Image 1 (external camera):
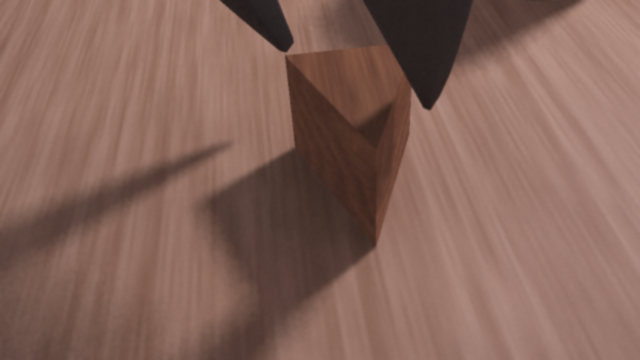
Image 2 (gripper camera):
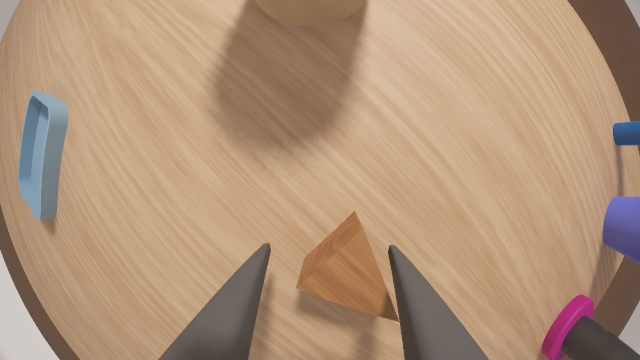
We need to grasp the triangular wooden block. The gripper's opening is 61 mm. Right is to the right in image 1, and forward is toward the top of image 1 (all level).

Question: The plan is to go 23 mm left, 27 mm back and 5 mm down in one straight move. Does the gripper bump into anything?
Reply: Yes
